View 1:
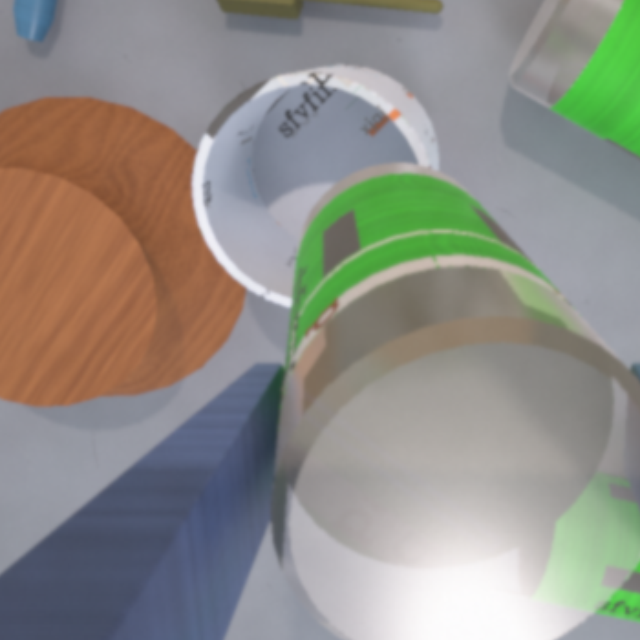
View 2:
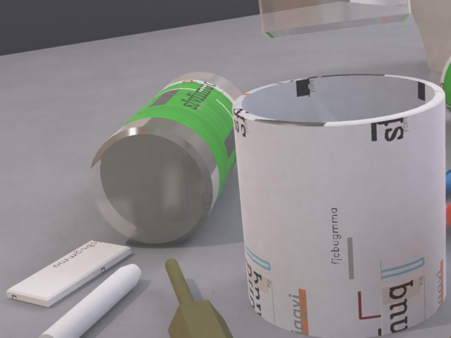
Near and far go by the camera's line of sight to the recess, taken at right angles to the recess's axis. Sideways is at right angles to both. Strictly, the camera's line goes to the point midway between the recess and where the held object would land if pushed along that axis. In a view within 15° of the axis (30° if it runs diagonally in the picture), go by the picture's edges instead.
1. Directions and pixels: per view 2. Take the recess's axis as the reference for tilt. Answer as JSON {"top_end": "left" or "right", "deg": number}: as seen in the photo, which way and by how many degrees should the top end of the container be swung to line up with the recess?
{"top_end": "right", "deg": 3}

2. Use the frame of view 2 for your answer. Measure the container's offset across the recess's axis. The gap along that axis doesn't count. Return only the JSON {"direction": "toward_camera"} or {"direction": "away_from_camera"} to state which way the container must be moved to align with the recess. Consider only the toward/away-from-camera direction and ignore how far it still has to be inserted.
{"direction": "toward_camera"}

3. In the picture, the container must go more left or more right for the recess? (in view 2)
More left

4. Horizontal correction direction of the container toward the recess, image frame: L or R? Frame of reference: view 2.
L

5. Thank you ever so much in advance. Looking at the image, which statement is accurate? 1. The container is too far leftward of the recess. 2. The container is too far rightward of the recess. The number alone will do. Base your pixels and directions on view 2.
2

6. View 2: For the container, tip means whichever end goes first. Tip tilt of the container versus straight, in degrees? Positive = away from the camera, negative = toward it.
-9°

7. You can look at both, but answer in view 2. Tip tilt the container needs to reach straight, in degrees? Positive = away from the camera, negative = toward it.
+9°
